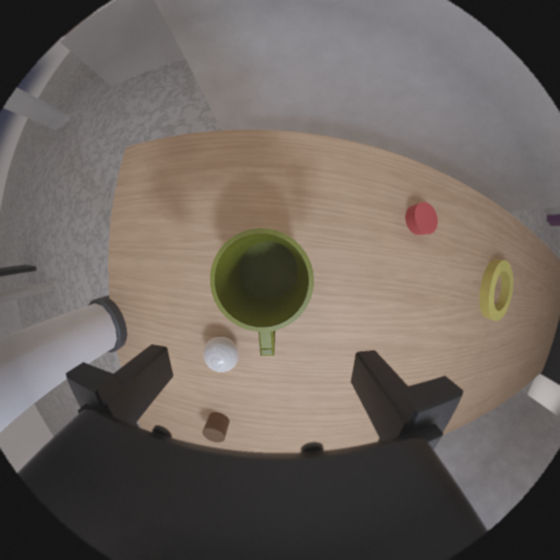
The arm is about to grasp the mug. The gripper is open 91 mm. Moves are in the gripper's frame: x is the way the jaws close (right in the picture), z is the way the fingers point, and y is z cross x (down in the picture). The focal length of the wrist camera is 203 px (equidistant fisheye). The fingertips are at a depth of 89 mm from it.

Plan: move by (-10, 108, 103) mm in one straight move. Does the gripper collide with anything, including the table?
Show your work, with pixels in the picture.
Path of the gripper's tip: (258, 369) to (261, 398)
Height above the table: 149 mm to 46 mm
Nothing is in the way.
Answer: No
